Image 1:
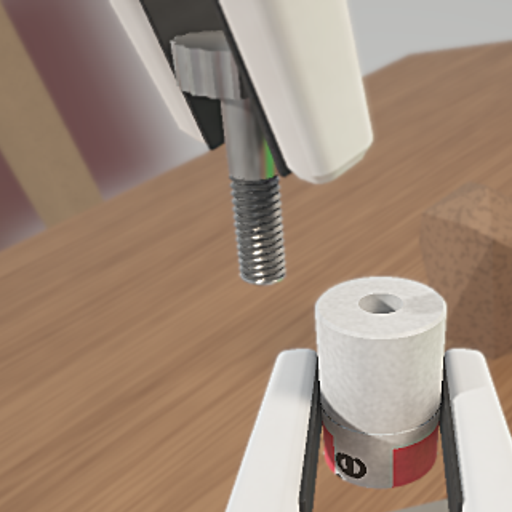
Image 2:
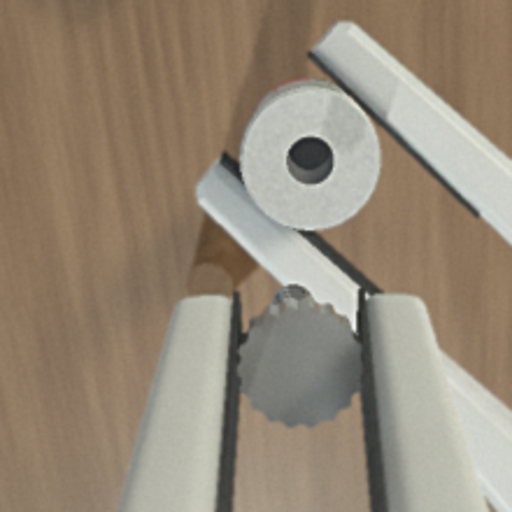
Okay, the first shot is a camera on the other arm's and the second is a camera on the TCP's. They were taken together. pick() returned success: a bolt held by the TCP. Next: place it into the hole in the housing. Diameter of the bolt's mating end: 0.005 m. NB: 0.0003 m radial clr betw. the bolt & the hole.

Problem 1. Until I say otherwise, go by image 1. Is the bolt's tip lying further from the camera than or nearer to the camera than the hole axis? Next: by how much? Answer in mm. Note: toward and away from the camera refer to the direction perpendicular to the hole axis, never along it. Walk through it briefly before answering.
Leading end at [263, 275], hole at [380, 303]
Gap along the axis ≈ 7.7 mm
Pushed straight in, it lands at [270, 338]
Its miss has a component of 29.9 px nearer to the camera
Scale that way ≈ 3.99 px/mm
Offset = 29.9 / 3.99 = 7.5 mm
=> Nearer, 7.5 mm

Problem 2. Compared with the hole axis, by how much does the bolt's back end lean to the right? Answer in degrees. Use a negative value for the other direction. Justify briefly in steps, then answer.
Leading end at [263, 275]
10 mm back along its center line: [254, 182]
If it were straight, that would be at [252, 181]
The difference has a component of 2.3 px to the right
At about 10.28 px/mm, that's 2.3 / 10.28 = 0.2 mm
Its back end leans asin(0.2 / 10) = 1° that way, so its leading end points to the left
=> 1

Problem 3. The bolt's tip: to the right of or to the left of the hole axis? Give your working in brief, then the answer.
Leading end at [263, 275], hole at [380, 303]
Gap along the axis ≈ 7.7 mm
Pushed straight in, it lands at [270, 338]
Its miss has a component of 111.9 px to the left
Scale that way ≈ 8.4 px/mm
Offset = 111.9 / 8.4 = 13.3 mm
=> Left

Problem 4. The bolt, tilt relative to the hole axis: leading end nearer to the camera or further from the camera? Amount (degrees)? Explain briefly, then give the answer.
If it were straight, the bolt would be seen about 66° from end-on
It's seen about 64° from end-on
Its back end leans 66 - 64 = 2° nearer to the camera, so its leading end points further from the camera
=> Further, 2°
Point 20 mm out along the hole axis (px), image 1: [380, 134]
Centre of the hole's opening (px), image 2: [310, 160]
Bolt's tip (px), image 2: [292, 303]
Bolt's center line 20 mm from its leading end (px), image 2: [299, 360]
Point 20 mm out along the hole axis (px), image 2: [313, 187]
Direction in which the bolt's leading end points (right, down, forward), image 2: [-0.04, -0.34, 0.94]
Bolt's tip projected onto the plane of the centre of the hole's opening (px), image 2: [293, 287]

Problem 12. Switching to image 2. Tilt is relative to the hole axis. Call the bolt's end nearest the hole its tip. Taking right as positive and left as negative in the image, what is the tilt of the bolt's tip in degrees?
-2°
